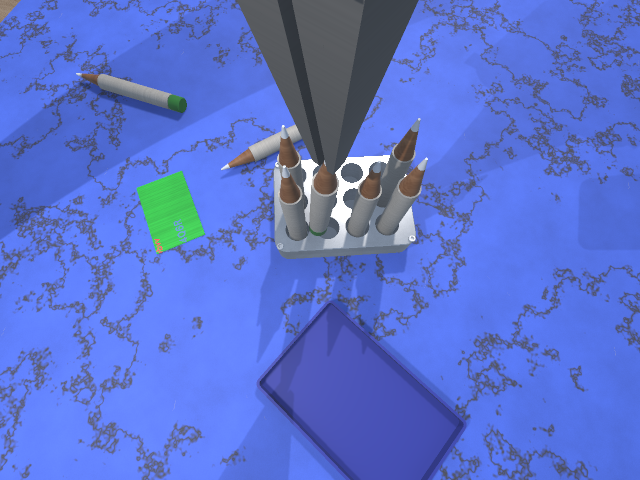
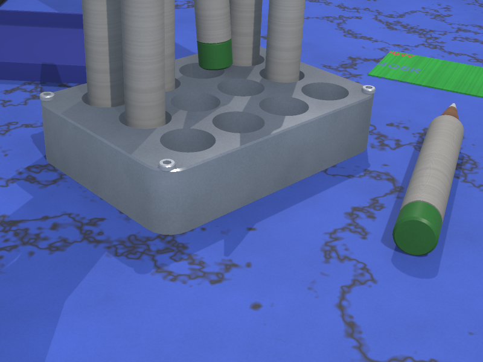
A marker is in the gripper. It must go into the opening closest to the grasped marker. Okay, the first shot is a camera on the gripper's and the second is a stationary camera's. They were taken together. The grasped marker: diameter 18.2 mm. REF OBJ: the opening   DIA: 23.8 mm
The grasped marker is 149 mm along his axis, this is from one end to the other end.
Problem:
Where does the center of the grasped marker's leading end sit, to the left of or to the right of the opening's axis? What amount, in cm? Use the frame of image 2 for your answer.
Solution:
Right, 0.74 cm

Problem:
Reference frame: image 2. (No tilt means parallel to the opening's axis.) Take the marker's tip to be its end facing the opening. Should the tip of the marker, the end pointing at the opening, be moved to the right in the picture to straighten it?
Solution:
No

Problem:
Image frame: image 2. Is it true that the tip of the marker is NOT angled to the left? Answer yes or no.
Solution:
yes

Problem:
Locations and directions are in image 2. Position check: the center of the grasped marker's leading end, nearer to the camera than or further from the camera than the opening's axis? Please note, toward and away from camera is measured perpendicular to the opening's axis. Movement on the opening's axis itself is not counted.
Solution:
Further

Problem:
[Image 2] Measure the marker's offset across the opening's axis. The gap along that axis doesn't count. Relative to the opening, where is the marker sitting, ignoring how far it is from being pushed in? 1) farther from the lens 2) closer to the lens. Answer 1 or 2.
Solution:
1

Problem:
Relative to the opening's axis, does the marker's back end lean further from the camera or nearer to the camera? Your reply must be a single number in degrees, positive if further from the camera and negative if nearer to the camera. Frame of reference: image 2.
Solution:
2
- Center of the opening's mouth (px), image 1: [327, 227]
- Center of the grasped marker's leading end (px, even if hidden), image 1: [318, 227]
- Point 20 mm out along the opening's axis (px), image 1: [328, 220]
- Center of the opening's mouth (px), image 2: [201, 70]
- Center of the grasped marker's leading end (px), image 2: [215, 65]
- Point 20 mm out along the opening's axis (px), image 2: [202, 33]
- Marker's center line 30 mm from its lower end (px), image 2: [212, 9]
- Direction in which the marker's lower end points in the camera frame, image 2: [0.05, 0.89, 0.46]
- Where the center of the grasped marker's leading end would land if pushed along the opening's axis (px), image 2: [215, 66]
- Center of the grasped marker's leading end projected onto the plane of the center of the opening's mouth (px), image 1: [318, 227]
